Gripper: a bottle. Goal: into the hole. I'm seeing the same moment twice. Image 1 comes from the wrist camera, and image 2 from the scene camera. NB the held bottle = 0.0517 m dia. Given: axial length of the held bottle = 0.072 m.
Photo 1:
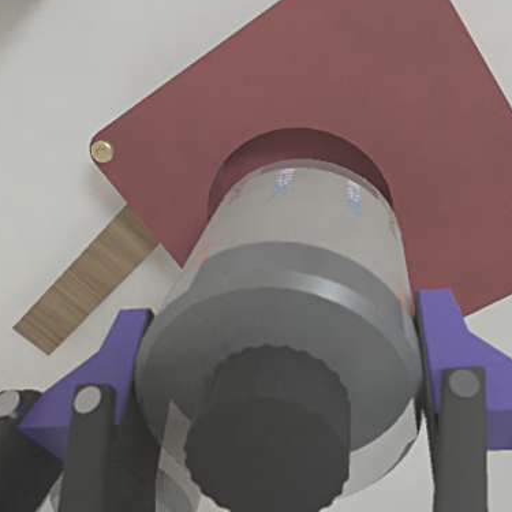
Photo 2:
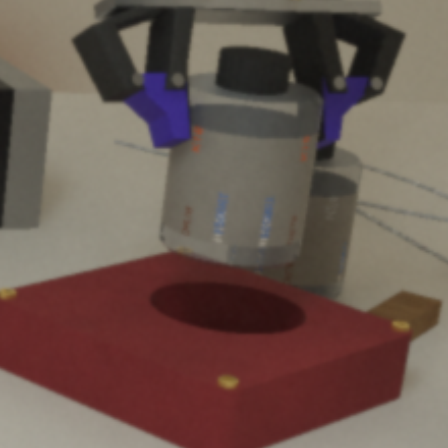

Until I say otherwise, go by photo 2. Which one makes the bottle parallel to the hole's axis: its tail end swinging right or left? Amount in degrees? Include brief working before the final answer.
Leading end at (228, 249)
50 mm back along its center line: (247, 114)
If it were straight, that would be at (247, 114)
The difference has a component of 0.0 px left
At about 2.82 px/mm, that's 0.0 / 2.82 = 0.0 mm
Its tail end leans asin(0.0 / 50) = 0° that way
Answer: 0 degrees

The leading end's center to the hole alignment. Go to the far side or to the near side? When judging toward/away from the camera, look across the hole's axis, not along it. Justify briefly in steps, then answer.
Photo 2: leading end at (228, 249), hole at (227, 307)
Photo 1: leading end at (305, 246), hole at (299, 218)
Let g be the gap along the axis, d the offset away from photo 2's camera, and s the offset to the right in photo 2
s ≈ -2.8 mm
In photo 2 it looks 21.1 mm out along the axis: 0.95 g + 0.31 d = 21.1
In photo 1 it looks 7.1 mm out along the axis: 0.43 g + 0.9 d - 0.12 s = 7.1
Solving: g = 23.4 mm, d = -3.7 mm
Answer: Far side

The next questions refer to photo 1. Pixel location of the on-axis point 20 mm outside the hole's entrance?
(292, 248)

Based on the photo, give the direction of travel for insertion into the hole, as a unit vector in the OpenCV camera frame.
[0.08, -0.36, 0.93]

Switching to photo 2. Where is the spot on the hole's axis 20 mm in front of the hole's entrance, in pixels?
(235, 255)

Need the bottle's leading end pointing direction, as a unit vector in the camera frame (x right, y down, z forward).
[-0.09, 0.92, 0.39]

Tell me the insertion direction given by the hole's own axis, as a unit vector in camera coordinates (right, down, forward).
[-0.09, 0.92, 0.39]

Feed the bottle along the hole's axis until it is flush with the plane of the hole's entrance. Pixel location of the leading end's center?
(219, 309)

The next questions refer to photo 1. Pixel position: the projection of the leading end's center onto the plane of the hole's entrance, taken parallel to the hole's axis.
(311, 211)

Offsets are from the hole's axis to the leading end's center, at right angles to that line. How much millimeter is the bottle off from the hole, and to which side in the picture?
3.3 mm to the right
